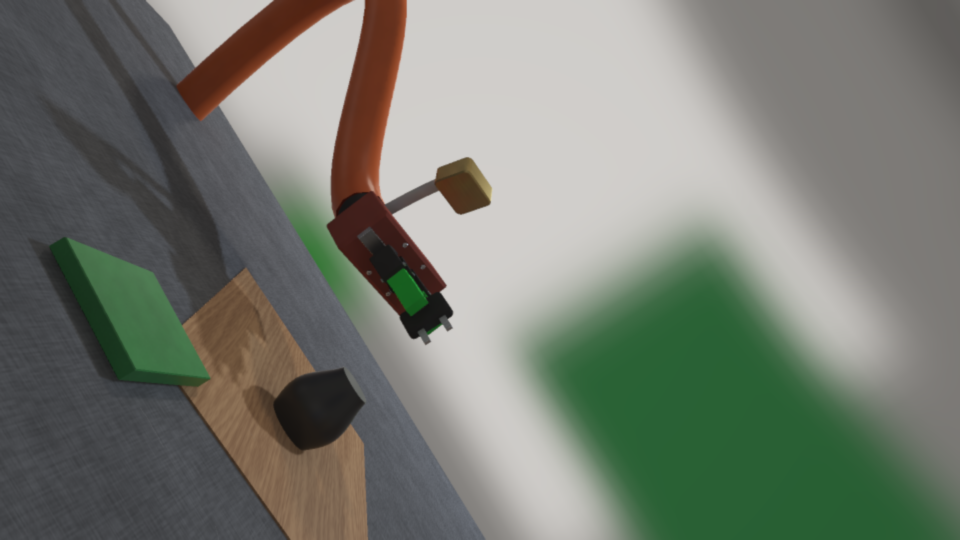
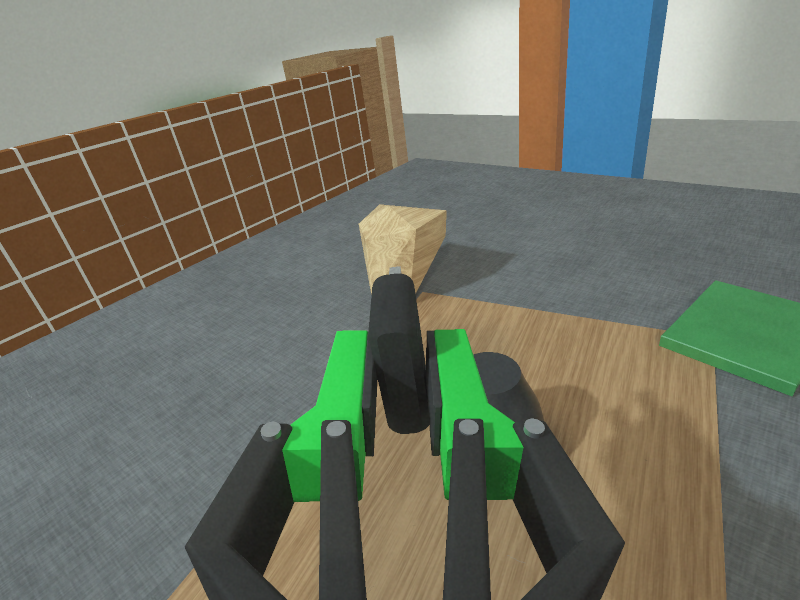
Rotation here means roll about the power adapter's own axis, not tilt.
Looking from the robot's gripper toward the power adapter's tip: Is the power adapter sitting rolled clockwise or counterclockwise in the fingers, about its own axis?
counterclockwise

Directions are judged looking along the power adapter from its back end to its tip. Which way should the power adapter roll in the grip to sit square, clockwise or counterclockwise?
clockwise
